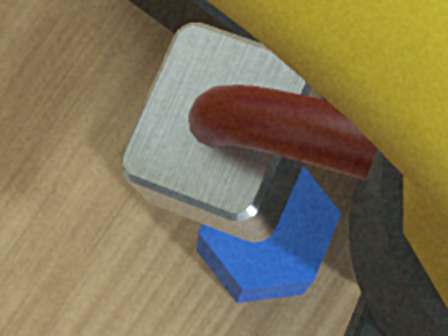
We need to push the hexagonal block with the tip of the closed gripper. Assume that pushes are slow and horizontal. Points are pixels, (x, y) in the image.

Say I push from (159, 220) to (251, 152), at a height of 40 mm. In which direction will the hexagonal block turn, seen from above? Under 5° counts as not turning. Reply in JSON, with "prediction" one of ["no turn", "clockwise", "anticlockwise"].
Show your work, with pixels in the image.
In the image, it goes mostly right.
The center of mass is at (265, 233). Projected to the push's height, it's at (269, 225).
The push's line passes above the center of mass.
Pushing right, above the center of mass, turns it clockwise.
Answer: {"prediction": "clockwise"}
